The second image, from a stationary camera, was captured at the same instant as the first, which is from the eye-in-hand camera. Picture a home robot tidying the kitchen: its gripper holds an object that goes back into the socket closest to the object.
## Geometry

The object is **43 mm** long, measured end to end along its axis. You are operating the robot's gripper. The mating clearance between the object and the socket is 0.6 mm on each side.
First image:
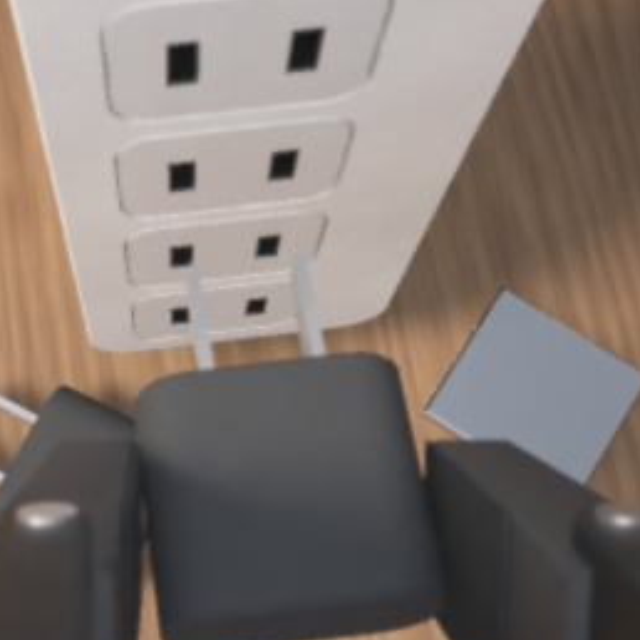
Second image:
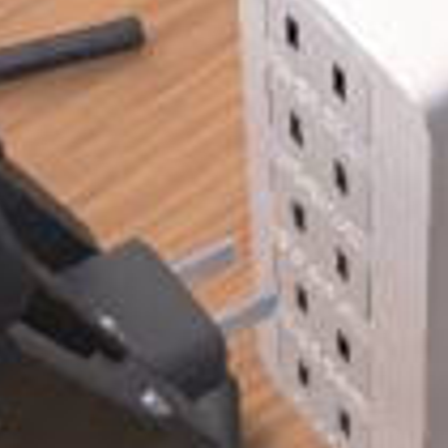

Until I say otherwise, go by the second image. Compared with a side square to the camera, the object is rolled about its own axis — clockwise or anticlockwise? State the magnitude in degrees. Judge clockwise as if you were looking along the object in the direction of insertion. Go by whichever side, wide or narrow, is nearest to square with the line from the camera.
31° anticlockwise
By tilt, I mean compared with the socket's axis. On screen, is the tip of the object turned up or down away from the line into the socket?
down
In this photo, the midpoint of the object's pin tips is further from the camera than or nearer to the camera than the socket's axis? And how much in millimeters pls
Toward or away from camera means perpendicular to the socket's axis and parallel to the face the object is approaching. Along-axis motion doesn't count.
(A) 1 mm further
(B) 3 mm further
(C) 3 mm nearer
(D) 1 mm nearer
D
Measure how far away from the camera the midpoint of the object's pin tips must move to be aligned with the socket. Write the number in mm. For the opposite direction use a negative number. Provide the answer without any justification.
1
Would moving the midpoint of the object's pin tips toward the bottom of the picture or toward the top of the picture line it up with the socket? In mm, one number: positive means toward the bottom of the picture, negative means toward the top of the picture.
1
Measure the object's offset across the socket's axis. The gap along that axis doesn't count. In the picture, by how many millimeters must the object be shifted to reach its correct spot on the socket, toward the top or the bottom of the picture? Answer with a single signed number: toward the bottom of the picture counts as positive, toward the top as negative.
+1 mm
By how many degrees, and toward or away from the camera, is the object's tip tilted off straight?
9 degrees, away from the camera.
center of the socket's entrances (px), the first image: (232, 171)
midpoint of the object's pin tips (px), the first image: (244, 271)
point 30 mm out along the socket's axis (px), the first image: (267, 403)
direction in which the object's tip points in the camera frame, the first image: [-0.12, -0.89, 0.43]
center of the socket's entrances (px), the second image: (320, 240)
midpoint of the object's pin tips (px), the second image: (254, 274)
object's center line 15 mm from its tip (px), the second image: (183, 309)
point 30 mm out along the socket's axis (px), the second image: (179, 328)
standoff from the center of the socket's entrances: 14 mm
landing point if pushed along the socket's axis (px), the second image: (318, 234)
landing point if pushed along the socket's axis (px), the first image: (229, 167)
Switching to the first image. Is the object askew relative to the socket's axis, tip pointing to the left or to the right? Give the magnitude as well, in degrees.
1° left
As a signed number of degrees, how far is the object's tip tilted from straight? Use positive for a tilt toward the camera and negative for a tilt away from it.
-10°
